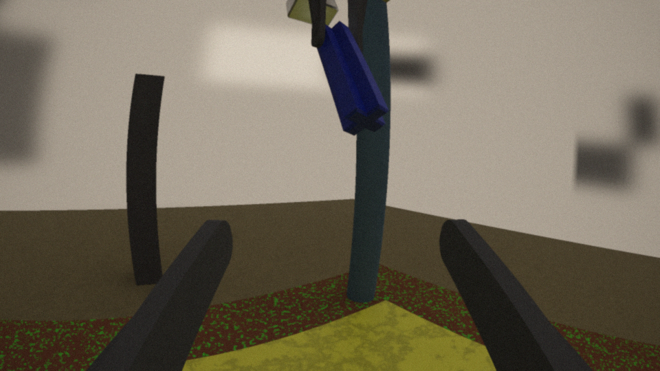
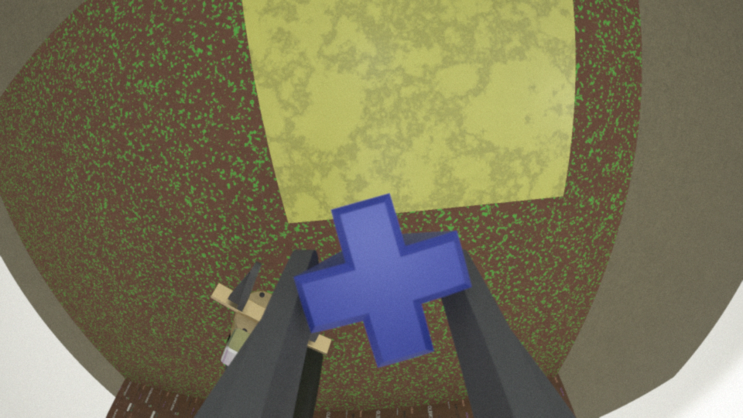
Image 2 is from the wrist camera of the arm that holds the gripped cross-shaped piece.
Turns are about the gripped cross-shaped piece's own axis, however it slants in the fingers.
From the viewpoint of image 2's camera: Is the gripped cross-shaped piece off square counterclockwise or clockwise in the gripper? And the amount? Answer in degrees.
16 degrees counterclockwise
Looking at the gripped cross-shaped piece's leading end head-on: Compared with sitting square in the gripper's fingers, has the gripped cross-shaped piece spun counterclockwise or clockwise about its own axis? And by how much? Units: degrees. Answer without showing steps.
16 degrees clockwise
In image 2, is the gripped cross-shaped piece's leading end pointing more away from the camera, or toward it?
Away
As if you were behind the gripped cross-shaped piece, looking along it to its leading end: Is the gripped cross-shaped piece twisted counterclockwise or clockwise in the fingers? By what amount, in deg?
16 degrees counterclockwise
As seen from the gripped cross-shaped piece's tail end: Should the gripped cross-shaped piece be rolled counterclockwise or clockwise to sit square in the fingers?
Clockwise
